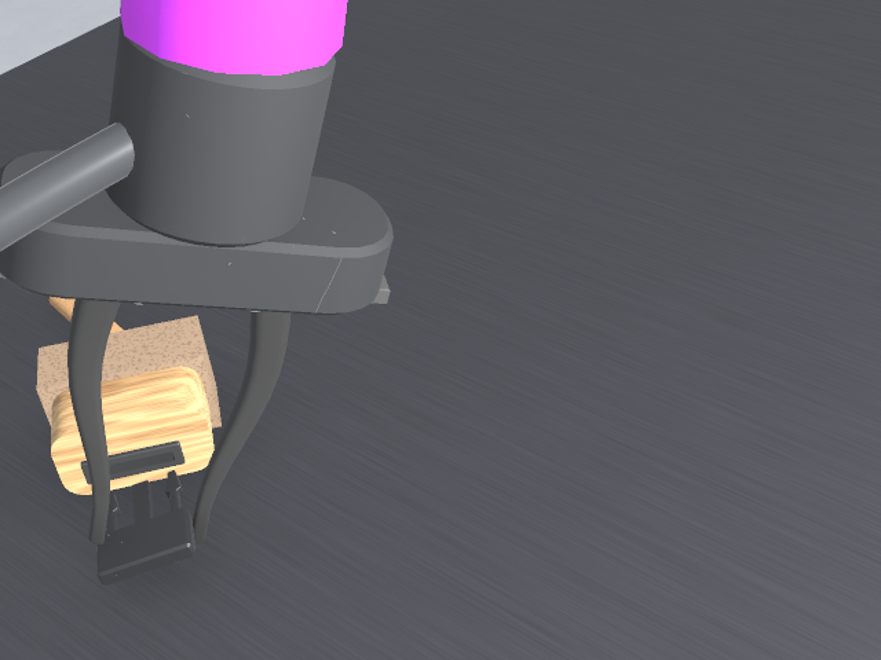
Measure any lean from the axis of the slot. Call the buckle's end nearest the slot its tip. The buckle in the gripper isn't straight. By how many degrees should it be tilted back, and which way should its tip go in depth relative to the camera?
2°, tip toward the camera

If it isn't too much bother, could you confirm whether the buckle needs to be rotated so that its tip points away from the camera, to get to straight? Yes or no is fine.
No

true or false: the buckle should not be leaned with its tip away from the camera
true

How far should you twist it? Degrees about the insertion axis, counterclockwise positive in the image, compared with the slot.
-8

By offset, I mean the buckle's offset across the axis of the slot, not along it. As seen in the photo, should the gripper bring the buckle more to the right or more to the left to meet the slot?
It should bring it more to the left.

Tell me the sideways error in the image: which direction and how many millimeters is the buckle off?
Right, 3 mm

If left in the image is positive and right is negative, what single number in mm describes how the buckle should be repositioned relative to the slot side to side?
+3 mm

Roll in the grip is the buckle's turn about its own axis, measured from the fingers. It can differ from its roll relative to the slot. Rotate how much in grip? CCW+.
-27°
